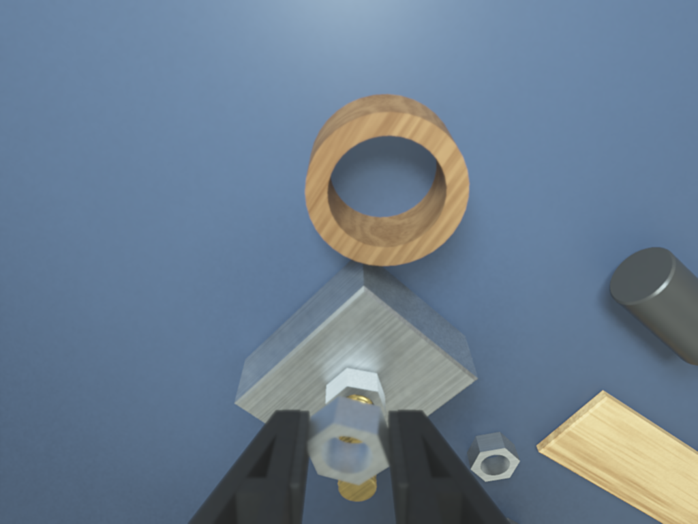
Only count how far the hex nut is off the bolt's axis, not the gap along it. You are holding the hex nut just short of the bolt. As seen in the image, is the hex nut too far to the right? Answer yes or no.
No
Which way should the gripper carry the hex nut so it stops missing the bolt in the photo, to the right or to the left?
It should carry it to the right.
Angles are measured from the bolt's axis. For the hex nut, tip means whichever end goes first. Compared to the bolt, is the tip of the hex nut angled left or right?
Right.
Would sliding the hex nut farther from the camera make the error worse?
No
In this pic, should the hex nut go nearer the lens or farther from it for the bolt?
Farther
